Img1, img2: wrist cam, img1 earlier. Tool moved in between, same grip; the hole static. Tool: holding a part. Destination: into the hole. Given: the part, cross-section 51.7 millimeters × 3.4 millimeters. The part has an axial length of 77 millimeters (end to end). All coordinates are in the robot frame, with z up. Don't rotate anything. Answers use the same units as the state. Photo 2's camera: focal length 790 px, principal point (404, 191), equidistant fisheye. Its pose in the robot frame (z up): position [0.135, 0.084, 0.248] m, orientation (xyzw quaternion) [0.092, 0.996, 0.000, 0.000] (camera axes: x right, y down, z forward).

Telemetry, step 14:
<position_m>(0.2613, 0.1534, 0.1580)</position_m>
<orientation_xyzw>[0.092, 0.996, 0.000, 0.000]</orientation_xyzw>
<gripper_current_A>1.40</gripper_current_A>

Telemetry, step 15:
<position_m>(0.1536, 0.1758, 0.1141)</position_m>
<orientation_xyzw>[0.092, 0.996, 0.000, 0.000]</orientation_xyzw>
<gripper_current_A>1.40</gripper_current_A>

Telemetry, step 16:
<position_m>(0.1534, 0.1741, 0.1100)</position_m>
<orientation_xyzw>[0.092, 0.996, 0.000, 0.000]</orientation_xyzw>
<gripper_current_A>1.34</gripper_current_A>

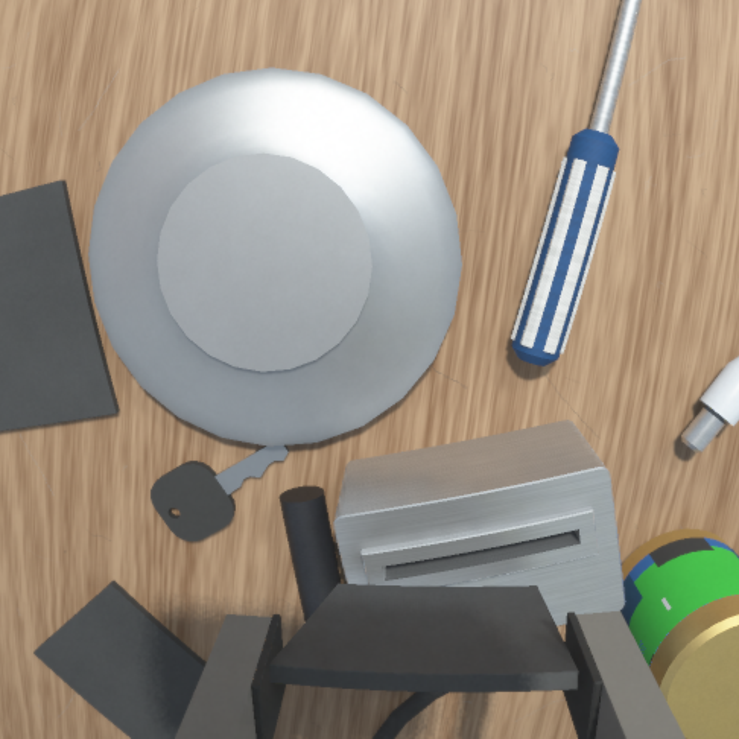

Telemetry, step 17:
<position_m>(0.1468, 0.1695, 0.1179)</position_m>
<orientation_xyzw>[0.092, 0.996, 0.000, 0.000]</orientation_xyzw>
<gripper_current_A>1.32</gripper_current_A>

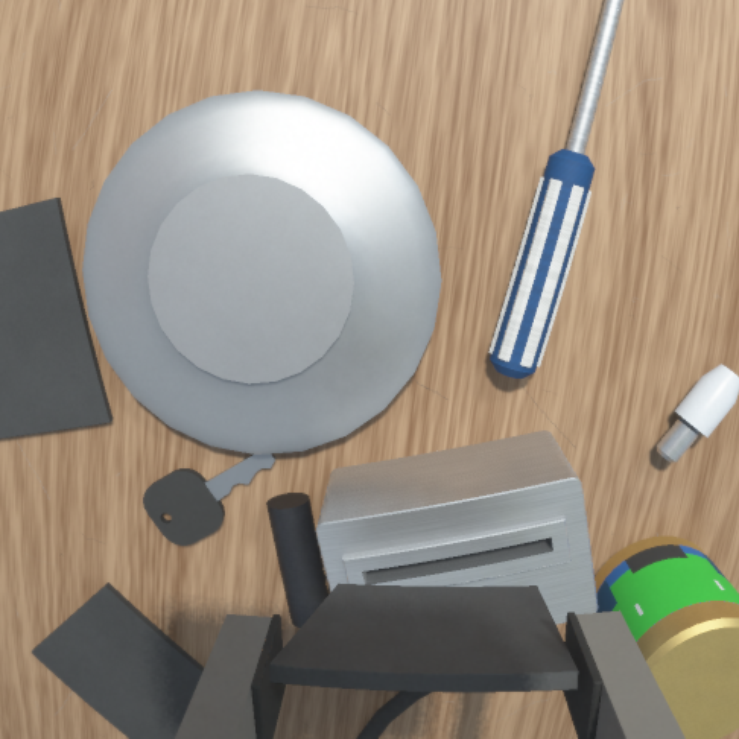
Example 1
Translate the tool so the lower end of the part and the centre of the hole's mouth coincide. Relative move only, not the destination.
(-0.0065, -0.0011, -0.0128)

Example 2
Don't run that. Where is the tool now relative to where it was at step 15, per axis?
(-0.0068, -0.0063, 0.0038)

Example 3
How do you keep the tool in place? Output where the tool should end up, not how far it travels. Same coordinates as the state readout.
(0.1468, 0.1695, 0.1179)
